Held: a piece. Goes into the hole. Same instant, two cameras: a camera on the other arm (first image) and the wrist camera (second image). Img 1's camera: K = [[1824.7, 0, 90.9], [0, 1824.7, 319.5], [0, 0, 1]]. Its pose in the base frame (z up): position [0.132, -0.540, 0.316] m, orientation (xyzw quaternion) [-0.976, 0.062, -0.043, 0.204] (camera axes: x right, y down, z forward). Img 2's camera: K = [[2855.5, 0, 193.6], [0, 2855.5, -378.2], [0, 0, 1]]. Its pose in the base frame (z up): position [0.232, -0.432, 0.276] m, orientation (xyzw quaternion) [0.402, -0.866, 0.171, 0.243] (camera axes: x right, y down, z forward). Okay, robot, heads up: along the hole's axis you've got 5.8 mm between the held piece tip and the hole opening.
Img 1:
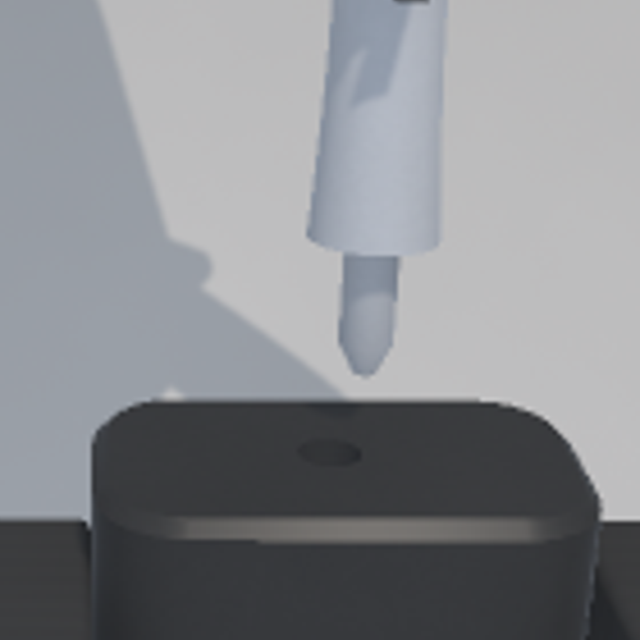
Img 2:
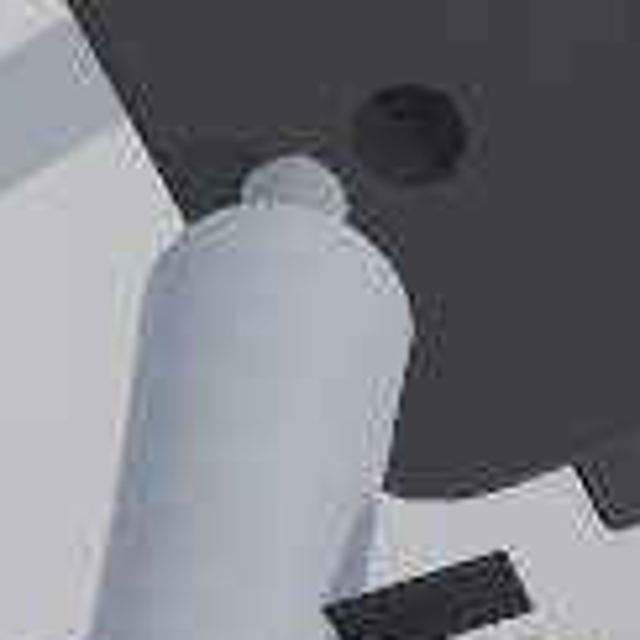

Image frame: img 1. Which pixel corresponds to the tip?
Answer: (363, 372)
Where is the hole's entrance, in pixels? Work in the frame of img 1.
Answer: (329, 452)
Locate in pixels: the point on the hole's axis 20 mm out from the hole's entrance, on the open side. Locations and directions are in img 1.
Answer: (343, 238)
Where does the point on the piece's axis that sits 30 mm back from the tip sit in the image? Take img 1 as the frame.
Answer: (387, 34)
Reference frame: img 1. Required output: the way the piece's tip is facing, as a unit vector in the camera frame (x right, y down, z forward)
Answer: [-0.02, 0.95, 0.32]
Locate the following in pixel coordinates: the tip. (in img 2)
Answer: (299, 173)
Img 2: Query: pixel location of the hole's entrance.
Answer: (409, 136)
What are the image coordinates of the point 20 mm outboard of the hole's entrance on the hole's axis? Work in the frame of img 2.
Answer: (419, 366)
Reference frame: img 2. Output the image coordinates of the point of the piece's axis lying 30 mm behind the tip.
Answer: (231, 591)
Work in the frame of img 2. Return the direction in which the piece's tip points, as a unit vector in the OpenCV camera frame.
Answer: [0.12, -0.32, 0.94]
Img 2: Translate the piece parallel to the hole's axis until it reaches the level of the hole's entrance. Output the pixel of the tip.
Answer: (301, 114)
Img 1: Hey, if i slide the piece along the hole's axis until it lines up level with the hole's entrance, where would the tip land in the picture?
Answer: (359, 431)
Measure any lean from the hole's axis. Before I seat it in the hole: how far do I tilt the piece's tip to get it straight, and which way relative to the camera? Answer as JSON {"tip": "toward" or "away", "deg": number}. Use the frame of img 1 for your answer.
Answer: {"tip": "away", "deg": 4}
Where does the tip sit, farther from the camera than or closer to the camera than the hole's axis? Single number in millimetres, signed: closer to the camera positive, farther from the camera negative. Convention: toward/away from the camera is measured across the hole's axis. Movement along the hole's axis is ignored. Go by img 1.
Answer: -4.7
